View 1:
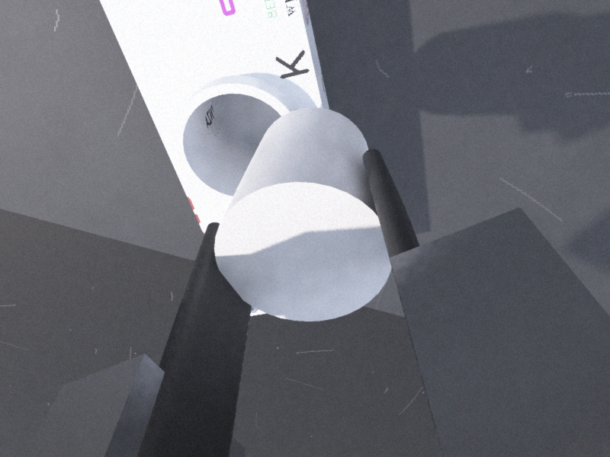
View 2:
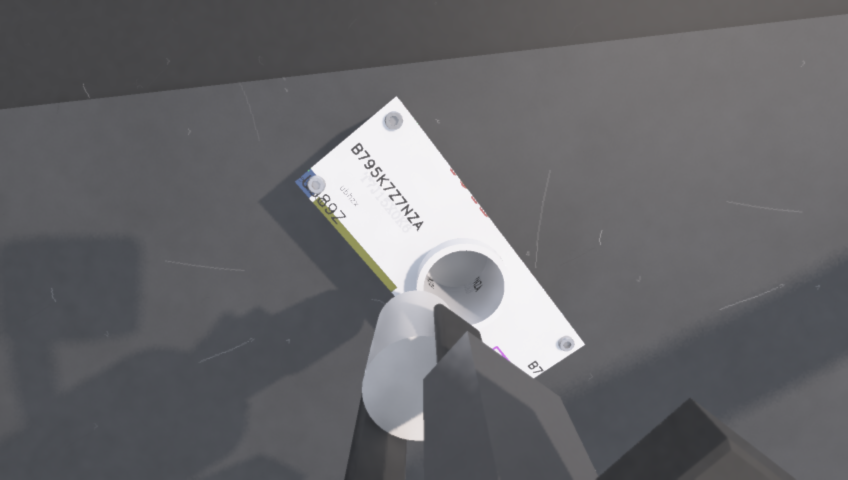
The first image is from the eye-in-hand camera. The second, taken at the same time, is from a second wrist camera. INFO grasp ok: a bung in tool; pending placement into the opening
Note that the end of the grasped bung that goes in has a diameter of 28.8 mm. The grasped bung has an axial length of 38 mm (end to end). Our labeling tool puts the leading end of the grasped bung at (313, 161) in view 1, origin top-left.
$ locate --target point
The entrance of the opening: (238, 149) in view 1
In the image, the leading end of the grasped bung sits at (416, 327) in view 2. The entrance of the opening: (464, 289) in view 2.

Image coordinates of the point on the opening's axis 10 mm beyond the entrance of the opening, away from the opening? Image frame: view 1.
(232, 165)
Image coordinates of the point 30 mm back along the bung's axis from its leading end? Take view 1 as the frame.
(305, 233)
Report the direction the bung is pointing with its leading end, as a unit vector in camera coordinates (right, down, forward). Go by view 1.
[0.07, -0.58, 0.81]
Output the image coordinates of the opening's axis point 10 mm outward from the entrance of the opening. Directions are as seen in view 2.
(467, 300)
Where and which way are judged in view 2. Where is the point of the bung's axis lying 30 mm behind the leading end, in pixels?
(419, 374)
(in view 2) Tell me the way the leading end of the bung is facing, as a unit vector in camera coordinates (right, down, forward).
[-0.04, -0.25, 0.97]
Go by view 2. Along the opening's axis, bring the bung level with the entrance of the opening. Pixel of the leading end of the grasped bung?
(415, 313)
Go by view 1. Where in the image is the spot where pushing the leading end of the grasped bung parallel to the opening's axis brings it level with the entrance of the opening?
(313, 144)
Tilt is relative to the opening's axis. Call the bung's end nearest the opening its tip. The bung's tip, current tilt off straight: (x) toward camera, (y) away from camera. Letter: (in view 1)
x
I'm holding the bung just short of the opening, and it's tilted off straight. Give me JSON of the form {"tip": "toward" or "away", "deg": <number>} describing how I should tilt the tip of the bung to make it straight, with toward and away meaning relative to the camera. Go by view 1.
{"tip": "away", "deg": 2.0}
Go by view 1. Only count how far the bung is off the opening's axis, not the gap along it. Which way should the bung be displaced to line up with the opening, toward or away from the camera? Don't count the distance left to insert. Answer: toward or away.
away
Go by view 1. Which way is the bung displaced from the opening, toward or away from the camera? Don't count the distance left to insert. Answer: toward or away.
toward
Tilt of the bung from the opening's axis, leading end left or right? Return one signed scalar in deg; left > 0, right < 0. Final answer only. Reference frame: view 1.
-2.3
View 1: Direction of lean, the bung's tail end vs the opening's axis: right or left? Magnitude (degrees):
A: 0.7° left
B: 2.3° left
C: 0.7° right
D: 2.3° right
B
